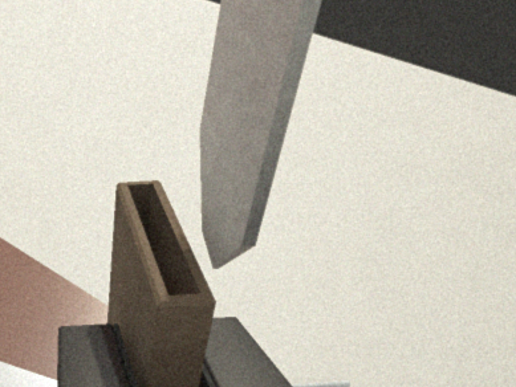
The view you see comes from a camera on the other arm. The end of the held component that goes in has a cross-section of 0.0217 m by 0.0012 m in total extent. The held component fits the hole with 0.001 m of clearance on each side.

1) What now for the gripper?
Tilt the held component's tail end 3.5° further from the camera, pivoting on its tip. Turn it 4.7° anticlockwise, as seen from its tail end. Move the held component 5.5 mm to the left and 3.0 mm further from the camera. Then guide it straight in.

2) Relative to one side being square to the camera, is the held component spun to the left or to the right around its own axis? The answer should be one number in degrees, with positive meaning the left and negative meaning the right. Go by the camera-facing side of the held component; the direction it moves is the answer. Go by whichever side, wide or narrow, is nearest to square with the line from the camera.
-16.2

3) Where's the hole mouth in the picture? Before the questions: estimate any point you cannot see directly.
[159, 232]

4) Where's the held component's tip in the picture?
[209, 249]

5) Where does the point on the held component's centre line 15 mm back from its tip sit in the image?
[238, 108]

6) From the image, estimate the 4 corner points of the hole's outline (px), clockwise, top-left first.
[127, 185], [152, 183], [201, 293], [168, 295]

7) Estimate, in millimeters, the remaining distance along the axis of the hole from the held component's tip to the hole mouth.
0.4 mm
